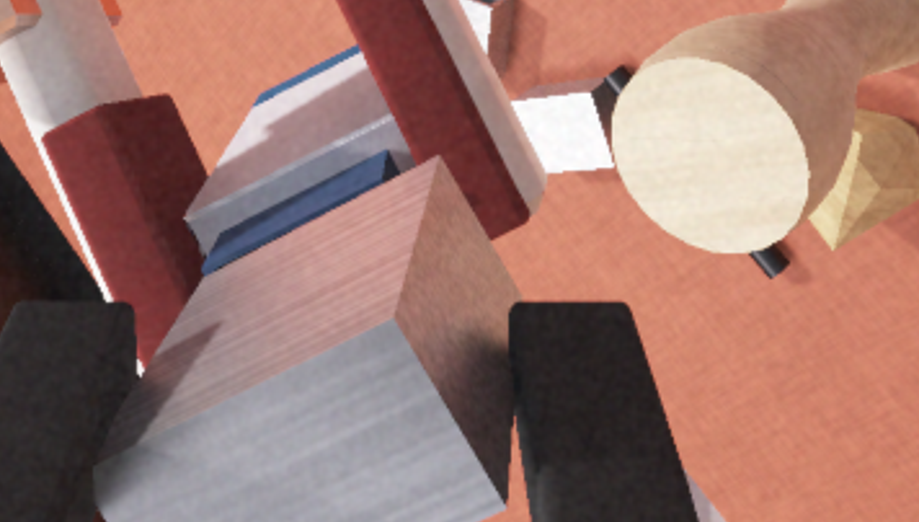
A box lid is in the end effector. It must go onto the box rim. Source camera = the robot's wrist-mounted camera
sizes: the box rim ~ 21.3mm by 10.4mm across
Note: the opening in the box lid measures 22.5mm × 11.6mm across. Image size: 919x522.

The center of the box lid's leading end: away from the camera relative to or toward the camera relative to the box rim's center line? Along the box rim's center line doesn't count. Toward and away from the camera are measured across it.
Toward
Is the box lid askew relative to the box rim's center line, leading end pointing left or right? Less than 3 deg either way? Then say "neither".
Right
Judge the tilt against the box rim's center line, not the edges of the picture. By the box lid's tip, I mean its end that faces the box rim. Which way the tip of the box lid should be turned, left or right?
It should be turned to the left.
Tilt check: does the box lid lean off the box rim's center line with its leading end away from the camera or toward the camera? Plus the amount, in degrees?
Toward, 4 deg
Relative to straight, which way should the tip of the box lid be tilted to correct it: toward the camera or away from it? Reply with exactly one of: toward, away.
away
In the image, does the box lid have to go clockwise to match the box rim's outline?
Yes.
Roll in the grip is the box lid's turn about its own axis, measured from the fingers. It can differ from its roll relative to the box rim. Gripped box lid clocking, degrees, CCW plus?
+30°
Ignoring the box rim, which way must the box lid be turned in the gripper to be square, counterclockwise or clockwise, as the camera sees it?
It must be turned clockwise in the gripper.
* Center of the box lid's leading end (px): (360, 284)
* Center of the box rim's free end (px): (314, 268)
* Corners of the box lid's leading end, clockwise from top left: (204, 275), (440, 153), (522, 294), (285, 409)
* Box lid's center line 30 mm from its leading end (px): (295, 467)
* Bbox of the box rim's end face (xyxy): [200, 178, 429, 356]
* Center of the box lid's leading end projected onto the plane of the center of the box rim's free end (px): (368, 243)
